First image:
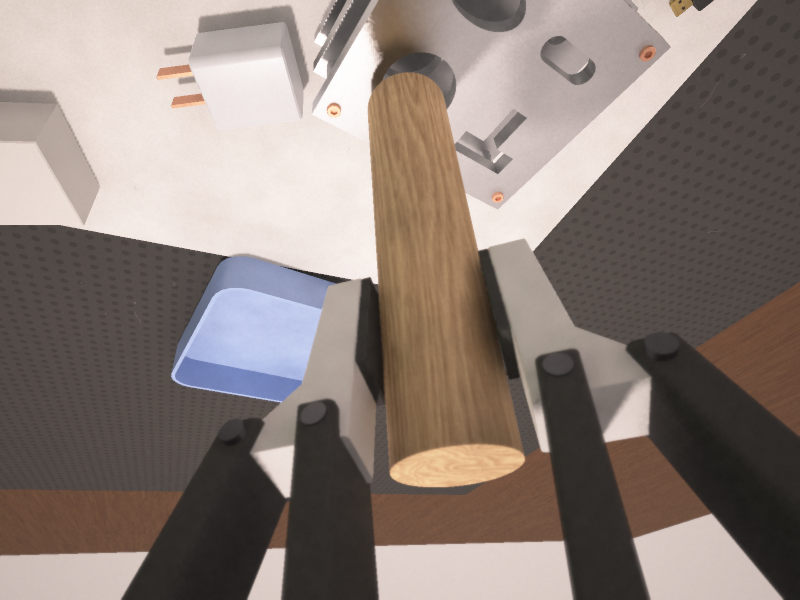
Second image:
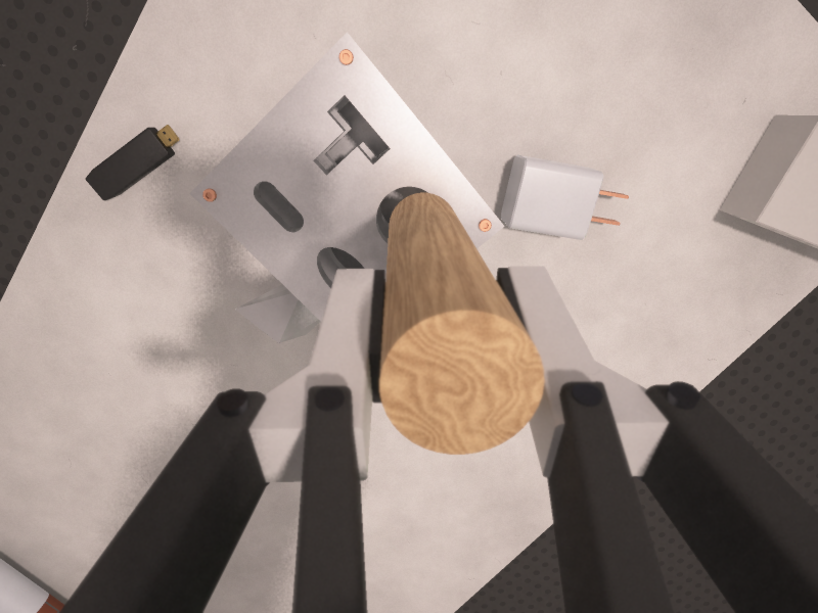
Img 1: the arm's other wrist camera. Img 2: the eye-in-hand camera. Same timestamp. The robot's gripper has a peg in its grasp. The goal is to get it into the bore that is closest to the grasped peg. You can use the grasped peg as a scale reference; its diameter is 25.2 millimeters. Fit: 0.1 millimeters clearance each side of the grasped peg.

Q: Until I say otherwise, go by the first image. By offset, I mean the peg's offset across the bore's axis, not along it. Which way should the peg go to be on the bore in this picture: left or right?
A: right
